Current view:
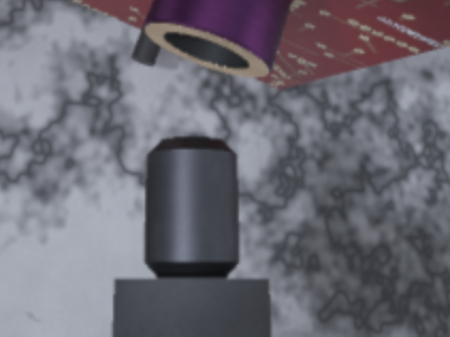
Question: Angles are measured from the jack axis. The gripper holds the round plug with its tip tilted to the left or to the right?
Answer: The tip is tilted to the left.

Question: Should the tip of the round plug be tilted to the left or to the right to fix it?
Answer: The tip should be tilted to the right.

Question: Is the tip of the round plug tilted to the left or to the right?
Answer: The tip is tilted to the left.

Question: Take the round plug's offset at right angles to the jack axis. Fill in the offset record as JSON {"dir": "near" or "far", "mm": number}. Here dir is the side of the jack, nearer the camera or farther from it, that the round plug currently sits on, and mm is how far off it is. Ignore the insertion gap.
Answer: {"dir": "far", "mm": 2}

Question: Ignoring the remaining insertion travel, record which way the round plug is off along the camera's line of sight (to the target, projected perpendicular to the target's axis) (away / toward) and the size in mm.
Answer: Away, 2 mm

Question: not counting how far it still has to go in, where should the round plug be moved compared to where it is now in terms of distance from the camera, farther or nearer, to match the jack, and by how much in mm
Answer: nearer, 2 mm

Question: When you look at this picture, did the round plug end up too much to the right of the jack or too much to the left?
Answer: right

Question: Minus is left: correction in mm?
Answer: -2 mm
